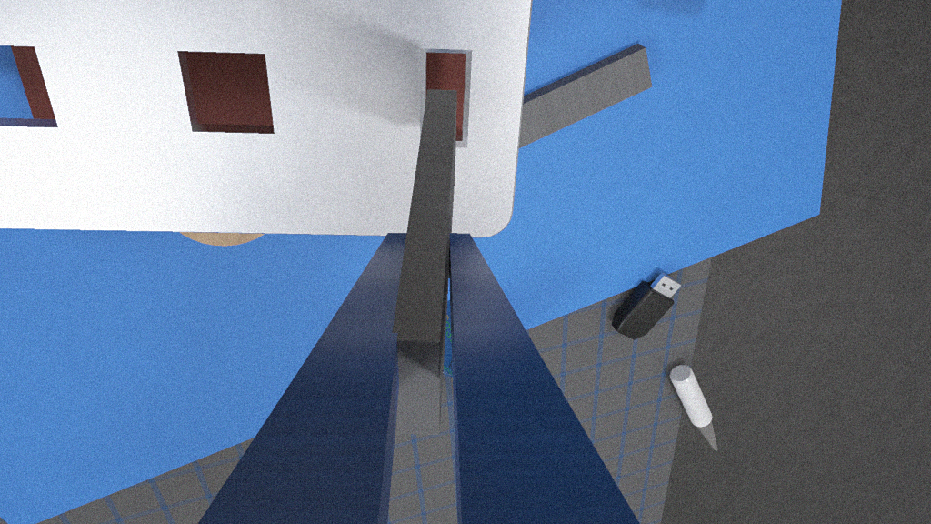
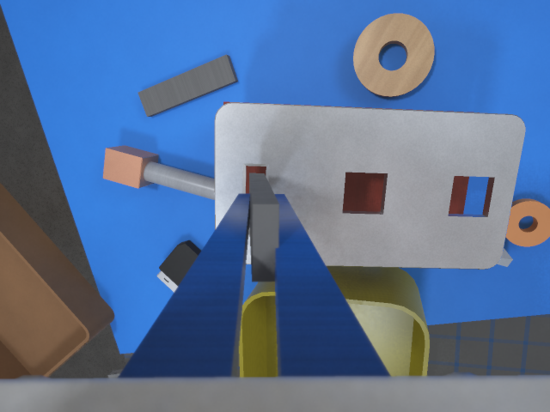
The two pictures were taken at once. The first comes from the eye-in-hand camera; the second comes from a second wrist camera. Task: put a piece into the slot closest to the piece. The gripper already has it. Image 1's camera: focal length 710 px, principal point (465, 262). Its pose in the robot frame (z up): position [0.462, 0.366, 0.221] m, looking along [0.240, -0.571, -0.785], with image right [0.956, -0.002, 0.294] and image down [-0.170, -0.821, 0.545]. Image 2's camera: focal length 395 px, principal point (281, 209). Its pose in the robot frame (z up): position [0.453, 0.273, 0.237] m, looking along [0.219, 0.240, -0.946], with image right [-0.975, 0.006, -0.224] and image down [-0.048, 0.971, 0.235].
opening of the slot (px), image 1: (445, 100)
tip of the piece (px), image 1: (442, 129)
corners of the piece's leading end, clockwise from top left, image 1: (427, 89), (457, 90), (455, 167), (428, 166)
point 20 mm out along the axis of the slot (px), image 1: (445, 137)
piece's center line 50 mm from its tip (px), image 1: (427, 285)
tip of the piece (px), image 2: (256, 195)
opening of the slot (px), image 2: (255, 190)
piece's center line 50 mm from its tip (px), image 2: (261, 222)
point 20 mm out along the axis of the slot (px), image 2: (254, 200)
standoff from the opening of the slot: 14.2 mm
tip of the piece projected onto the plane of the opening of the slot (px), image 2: (257, 188)
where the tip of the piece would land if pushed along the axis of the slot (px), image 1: (441, 103)

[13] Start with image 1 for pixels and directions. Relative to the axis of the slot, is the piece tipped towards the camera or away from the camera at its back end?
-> away

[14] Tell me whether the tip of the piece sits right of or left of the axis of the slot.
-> left

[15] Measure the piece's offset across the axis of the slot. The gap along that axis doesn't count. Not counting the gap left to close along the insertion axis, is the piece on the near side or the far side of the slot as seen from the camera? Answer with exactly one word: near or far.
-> far

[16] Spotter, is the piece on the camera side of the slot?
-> No
